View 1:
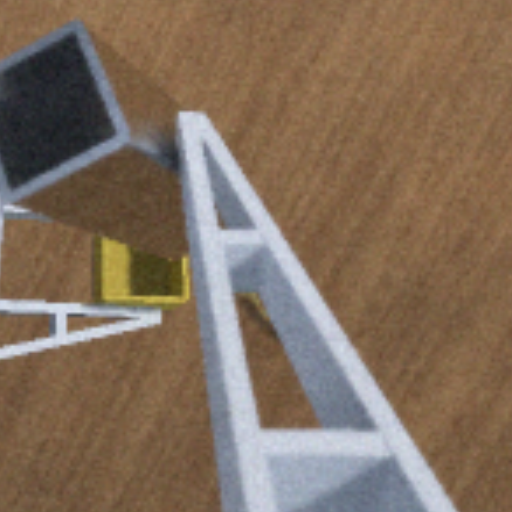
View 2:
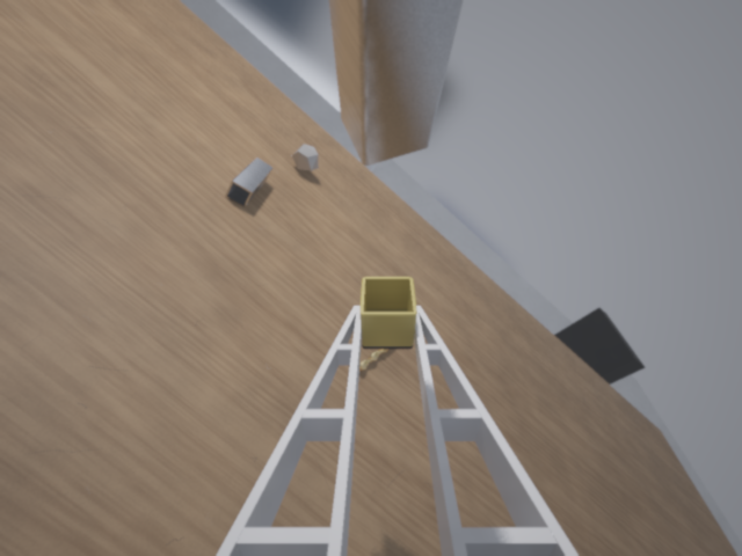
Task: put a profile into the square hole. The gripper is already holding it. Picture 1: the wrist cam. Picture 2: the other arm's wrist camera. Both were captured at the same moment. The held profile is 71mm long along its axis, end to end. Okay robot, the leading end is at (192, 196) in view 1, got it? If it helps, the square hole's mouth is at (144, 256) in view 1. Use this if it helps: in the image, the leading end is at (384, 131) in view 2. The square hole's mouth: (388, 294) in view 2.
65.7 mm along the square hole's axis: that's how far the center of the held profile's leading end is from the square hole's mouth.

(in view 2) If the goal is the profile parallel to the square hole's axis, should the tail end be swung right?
No
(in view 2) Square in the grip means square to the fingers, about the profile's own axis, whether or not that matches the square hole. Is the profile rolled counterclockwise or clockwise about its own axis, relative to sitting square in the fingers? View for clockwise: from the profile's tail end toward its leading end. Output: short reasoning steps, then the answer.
Across its leading end, its midline runs from (351, 140) to (415, 122)
Square in the fingers, that would run from (349, 129) to (418, 132)
So it's rolled about 23° counterclockwise
Answer: Counterclockwise
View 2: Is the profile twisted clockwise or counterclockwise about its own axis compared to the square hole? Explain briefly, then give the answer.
Across its leading end, its midline runs from (351, 140) to (415, 122)
Matched to the square hole, that would run from (349, 130) to (418, 132)
So it's rolled about 22° counterclockwise
Answer: Counterclockwise
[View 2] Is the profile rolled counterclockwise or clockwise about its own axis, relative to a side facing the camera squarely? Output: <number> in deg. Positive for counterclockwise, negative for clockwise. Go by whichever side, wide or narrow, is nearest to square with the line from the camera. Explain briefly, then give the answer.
Across its leading end, its midline runs from (351, 140) to (415, 122)
Square to the camera, that would run from (349, 129) to (418, 133)
So it's rolled about 25° counterclockwise
Answer: 25
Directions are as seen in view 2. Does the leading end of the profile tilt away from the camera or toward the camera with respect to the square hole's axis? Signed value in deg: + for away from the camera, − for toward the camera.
28
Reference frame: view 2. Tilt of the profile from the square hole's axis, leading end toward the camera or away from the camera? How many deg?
28 degrees away
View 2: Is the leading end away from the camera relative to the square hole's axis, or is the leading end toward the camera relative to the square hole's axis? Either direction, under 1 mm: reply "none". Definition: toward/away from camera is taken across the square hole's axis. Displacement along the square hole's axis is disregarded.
none
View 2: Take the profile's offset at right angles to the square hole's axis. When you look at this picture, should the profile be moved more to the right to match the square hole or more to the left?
right
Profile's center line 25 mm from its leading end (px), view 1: (152, 173)
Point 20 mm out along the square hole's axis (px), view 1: (156, 244)
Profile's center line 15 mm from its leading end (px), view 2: (386, 81)
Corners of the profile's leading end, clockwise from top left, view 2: (339, 115), (402, 99), (430, 147), (364, 167)
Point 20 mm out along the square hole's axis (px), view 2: (388, 257)
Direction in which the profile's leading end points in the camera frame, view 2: [-0.03, 0.37, 0.93]
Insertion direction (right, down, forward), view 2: [0.00, 0.76, 0.65]
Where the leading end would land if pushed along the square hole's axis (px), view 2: (382, 294)
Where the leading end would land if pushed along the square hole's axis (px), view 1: (145, 247)
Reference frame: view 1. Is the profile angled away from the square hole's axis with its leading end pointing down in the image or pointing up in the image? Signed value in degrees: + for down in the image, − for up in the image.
-1
